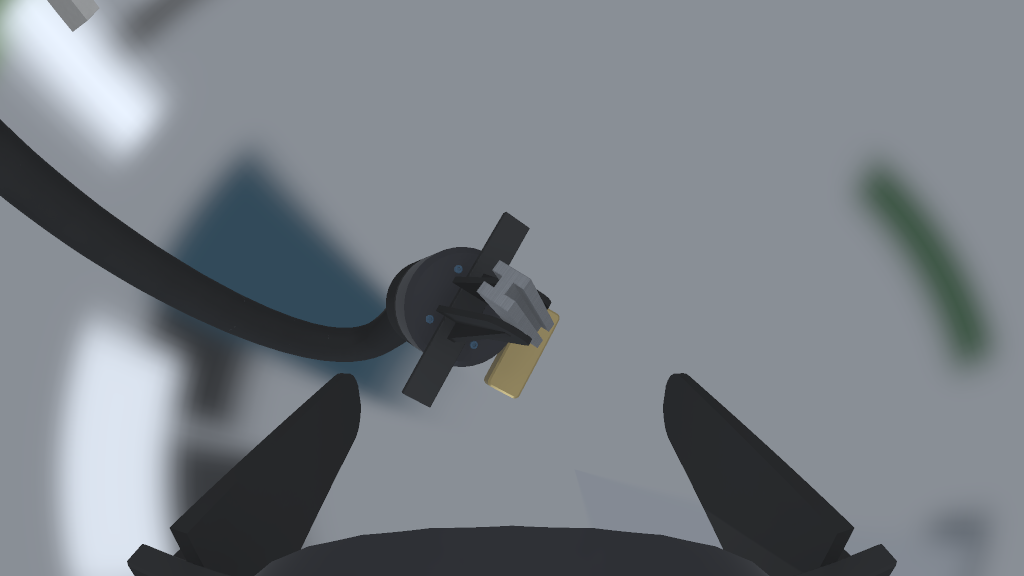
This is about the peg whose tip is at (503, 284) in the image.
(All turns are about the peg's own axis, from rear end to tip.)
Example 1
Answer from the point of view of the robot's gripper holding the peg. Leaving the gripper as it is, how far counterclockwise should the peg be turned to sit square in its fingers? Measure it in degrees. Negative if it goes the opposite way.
-8
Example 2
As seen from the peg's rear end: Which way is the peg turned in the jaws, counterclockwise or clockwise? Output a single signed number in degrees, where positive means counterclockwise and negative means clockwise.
8
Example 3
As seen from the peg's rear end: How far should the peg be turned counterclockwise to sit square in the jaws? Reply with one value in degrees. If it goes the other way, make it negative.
-8
